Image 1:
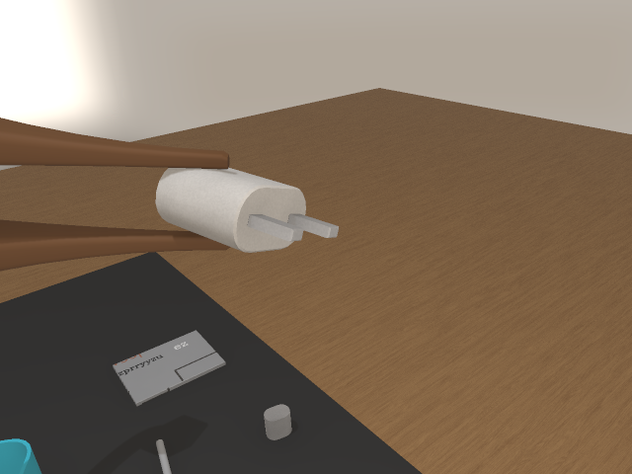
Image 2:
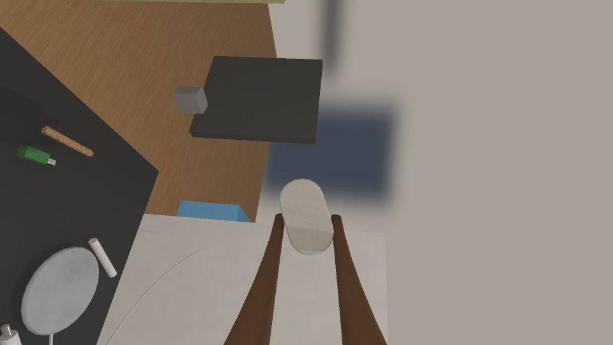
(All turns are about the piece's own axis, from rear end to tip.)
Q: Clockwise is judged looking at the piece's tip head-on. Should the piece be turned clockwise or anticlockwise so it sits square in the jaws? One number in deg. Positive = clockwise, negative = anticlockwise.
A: -18
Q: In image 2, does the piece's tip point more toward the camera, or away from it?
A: away
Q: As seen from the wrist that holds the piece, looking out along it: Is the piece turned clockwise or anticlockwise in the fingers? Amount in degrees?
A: anticlockwise, 18 degrees
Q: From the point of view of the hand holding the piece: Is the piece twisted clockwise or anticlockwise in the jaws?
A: anticlockwise
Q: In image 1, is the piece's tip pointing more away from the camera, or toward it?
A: toward
